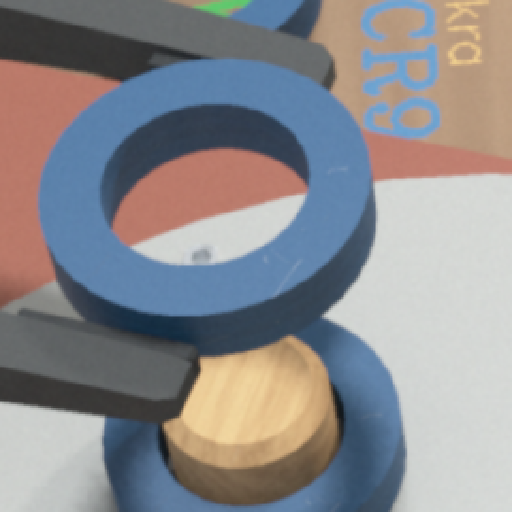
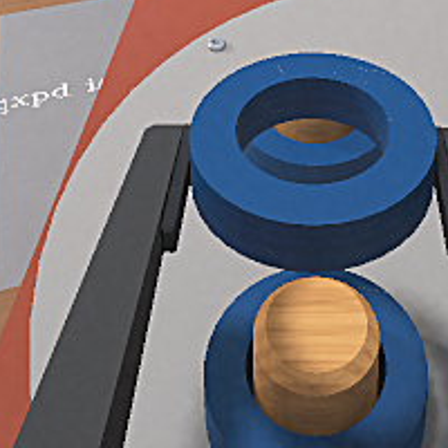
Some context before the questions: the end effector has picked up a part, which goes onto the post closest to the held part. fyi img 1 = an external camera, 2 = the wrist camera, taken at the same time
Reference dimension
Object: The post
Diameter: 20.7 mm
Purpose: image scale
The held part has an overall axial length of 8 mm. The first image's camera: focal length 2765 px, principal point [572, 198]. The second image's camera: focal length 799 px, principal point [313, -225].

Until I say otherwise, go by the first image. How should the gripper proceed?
It's lined up and straight, so push it straight on.
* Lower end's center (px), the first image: [214, 227]
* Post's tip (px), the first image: [242, 387]
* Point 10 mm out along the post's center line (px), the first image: [231, 337]
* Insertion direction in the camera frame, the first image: [0.04, 0.64, 0.77]
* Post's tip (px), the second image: [316, 322]
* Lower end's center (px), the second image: [312, 170]
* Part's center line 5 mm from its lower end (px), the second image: [312, 142]
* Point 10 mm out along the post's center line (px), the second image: [316, 273]
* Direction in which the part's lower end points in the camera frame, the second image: [-0.01, 0.96, 0.27]
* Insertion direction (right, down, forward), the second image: [-0.01, 0.96, 0.27]
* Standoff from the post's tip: 29.5 mm
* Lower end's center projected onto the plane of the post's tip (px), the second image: [311, 320]
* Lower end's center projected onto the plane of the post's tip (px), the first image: [247, 382]
